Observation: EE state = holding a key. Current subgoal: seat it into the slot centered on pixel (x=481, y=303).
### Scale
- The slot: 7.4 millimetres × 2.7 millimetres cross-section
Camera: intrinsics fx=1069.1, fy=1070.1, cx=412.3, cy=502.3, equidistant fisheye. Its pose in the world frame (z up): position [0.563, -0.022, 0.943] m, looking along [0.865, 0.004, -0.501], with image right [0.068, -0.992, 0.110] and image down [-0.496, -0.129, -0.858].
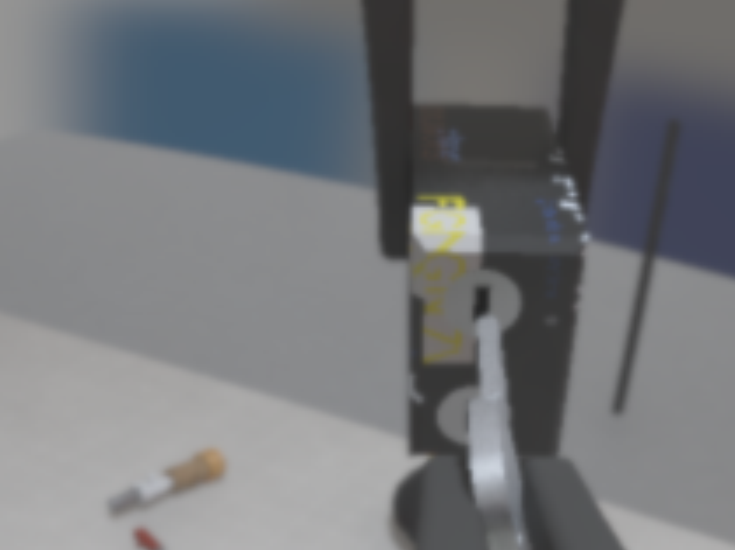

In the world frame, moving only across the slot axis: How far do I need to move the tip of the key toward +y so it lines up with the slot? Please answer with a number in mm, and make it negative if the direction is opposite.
-1.6
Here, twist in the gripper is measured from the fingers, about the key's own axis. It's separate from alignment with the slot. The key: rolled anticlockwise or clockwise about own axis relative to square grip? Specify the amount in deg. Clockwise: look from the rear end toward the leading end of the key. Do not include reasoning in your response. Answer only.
anticlockwise, 15°
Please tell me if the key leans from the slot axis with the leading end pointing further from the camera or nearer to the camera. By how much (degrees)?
further, 1°
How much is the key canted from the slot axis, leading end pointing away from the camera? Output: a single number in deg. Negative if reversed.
+1
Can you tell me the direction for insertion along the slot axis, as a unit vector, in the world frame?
[0.97, 0.10, 0.21]
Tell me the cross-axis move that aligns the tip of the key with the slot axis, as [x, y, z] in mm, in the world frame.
[2.4, -1.6, -10.4]
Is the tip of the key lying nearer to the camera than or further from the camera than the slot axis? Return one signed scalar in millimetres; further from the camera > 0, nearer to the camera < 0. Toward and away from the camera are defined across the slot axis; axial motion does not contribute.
-10.7
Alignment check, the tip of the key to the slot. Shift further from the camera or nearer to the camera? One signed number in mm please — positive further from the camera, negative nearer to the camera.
+10.7
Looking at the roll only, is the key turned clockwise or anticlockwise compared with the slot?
anticlockwise
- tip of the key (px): [489, 326]
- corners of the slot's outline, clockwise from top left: [474, 284], [491, 284], [488, 322], [472, 322]
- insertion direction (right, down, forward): [-0.01, -0.68, 0.74]
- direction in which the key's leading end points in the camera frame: [0.02, -0.67, 0.74]
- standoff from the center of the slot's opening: 23.2 mm
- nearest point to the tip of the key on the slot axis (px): [490, 386]
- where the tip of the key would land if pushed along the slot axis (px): [480, 247]
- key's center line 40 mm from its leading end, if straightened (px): [511, 520]
